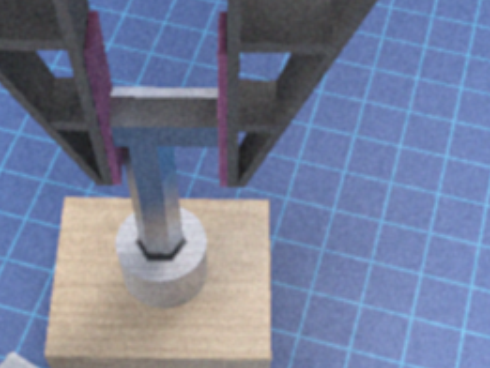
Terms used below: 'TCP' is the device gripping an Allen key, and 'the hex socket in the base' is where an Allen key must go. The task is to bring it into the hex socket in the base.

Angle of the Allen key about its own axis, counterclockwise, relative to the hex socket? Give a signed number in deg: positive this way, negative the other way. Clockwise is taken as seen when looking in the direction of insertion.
0
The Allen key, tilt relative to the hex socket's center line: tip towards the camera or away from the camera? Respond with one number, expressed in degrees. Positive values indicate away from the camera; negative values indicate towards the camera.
0
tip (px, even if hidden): [161, 237]
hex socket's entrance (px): [161, 241]
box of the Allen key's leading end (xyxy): [142, 223, 179, 252]
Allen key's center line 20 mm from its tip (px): [152, 178]
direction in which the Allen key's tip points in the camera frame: [0.00, 0.40, 0.92]
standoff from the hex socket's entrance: 1.4 mm
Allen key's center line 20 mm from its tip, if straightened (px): [152, 178]
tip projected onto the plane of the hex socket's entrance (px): [161, 241]
